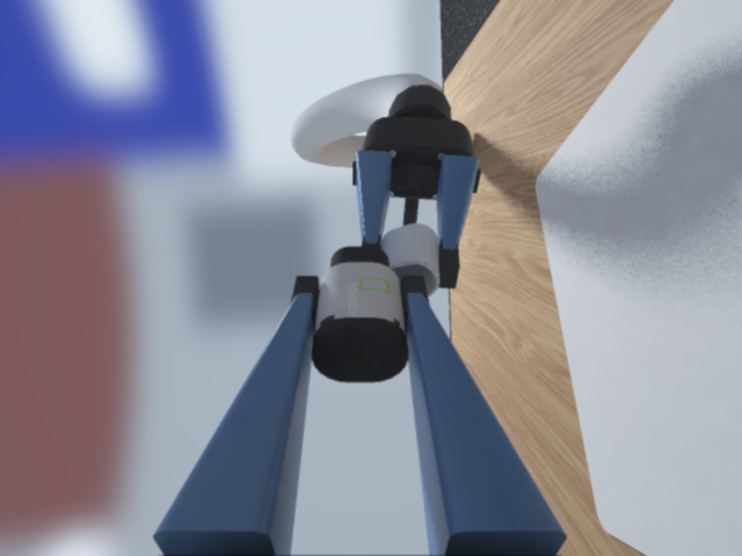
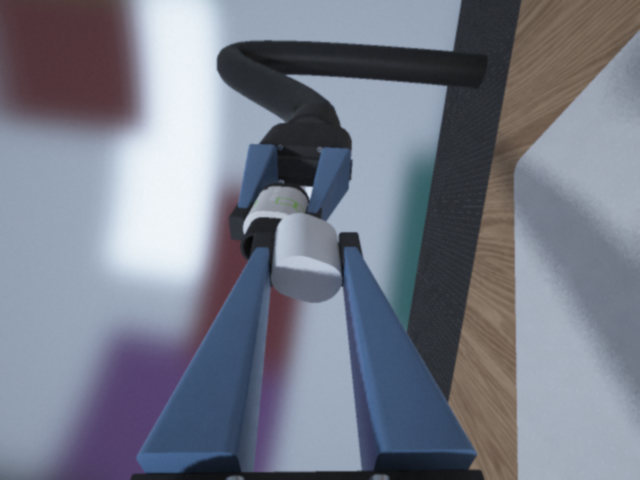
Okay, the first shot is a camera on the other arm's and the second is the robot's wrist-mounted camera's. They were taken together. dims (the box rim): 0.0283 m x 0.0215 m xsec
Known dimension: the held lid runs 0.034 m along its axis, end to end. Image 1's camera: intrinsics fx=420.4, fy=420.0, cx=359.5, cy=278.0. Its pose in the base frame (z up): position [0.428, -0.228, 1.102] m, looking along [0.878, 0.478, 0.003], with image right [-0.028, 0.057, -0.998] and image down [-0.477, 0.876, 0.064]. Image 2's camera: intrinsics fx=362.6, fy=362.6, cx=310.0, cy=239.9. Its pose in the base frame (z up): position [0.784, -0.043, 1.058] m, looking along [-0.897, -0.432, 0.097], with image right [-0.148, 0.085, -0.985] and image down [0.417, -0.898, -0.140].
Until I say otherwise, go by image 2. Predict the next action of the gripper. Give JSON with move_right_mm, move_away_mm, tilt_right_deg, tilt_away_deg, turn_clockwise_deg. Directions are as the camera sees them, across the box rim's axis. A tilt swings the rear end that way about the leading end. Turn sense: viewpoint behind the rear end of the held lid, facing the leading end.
{"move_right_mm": -18.8, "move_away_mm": 19.3, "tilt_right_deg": -9, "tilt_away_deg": -2, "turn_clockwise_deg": -24}

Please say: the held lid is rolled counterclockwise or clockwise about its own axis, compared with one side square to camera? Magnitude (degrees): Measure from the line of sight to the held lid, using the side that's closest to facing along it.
25° clockwise

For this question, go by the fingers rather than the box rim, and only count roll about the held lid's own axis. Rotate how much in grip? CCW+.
+25°

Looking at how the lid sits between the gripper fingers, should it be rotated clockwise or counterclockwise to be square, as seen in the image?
Counterclockwise
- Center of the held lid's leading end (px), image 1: [406, 283]
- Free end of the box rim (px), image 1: [360, 265]
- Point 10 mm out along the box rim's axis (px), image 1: [360, 253]
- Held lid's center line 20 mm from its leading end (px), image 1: [408, 259]
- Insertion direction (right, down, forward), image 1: [0.00, 0.58, -0.81]
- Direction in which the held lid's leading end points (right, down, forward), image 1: [-0.13, 0.64, -0.76]
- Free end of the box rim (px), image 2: [265, 250]
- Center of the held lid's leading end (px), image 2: [306, 235]
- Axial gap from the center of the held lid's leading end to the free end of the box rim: 2.7 mm
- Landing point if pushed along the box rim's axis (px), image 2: [307, 233]
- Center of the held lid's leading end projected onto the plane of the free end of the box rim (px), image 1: [407, 286]

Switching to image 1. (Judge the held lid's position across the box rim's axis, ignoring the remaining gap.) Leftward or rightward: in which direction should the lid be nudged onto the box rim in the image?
Leftward

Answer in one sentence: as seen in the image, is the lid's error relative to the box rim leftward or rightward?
Its error is rightward.
